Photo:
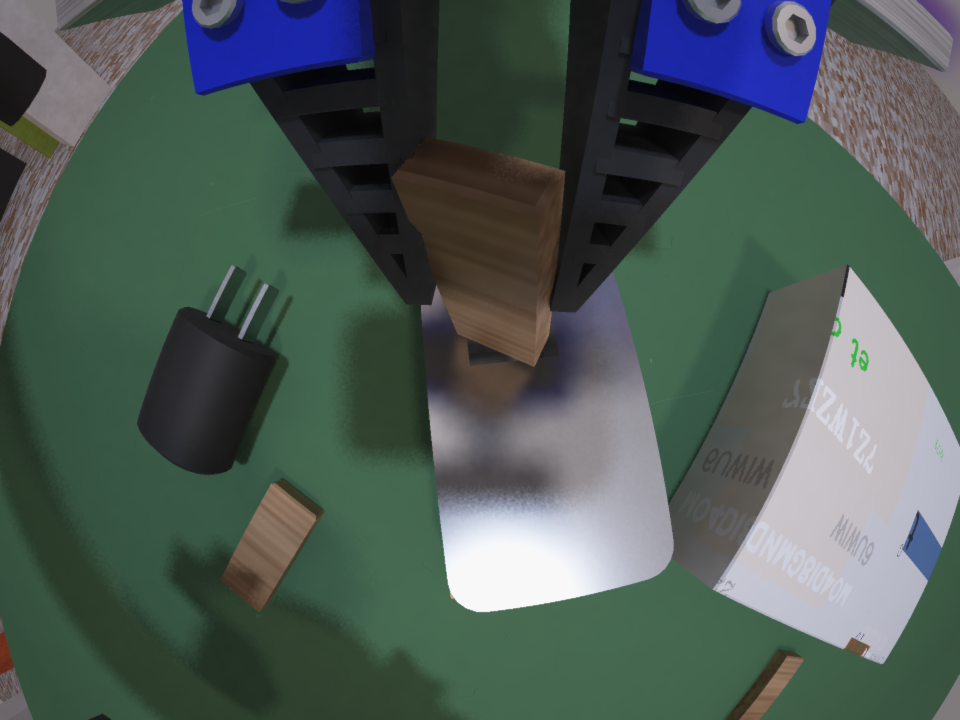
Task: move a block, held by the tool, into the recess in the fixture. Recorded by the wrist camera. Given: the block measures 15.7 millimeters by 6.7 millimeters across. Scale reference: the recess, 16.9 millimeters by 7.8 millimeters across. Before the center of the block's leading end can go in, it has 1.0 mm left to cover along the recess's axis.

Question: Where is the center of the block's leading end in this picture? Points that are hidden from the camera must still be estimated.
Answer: x=503, y=335
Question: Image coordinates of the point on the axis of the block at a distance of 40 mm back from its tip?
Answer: x=477, y=181
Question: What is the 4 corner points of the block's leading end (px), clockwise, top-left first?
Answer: x=475, y=310, x=544, y=338, x=532, y=363, x=462, y=333
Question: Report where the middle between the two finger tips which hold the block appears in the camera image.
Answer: x=491, y=295
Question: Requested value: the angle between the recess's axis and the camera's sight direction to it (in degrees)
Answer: 23°
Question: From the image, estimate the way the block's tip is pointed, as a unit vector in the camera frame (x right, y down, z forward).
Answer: [0.11, 0.33, 0.94]
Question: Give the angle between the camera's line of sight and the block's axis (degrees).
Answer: 23°
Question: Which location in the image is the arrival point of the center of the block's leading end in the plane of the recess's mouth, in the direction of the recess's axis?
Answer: x=502, y=338
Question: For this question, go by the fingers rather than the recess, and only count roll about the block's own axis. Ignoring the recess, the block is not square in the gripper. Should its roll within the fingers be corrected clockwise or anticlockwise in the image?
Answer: Anticlockwise
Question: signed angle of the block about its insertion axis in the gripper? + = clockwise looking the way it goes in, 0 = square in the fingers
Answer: +24°
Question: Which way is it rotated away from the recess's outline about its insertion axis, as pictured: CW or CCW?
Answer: CW
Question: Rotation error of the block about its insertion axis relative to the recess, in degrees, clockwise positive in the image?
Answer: +34
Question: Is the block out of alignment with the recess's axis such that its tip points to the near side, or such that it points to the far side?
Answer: Far side
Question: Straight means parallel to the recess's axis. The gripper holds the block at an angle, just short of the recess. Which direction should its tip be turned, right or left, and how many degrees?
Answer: Left, 6 degrees
